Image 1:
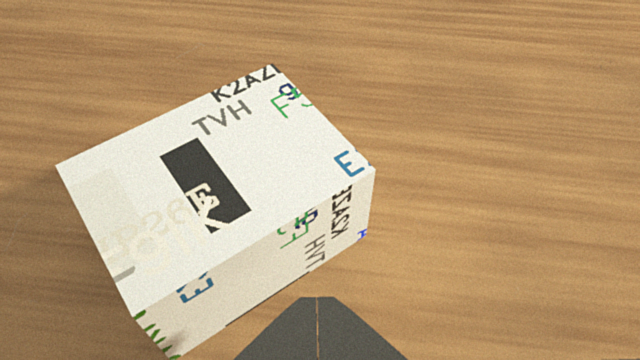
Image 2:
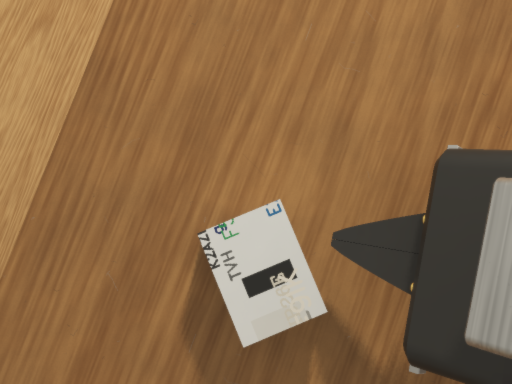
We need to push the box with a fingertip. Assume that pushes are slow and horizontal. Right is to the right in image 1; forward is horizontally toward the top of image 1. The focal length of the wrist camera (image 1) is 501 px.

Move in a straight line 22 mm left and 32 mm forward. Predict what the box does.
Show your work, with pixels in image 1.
The push goes from (317, 315) to (238, 205).
In image 1, it goes mostly up.
The center of mass is at (225, 203). Projected to the push's height, it's at (219, 183).
The push's line passes through the center of mass.
Pushing up, through the center of mass, slides it with almost no turn.
Answer: It slides along with almost no turn.

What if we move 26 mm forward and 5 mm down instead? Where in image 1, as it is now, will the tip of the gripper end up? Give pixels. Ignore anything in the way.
(317, 230)

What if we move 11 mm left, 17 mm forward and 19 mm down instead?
(282, 282)
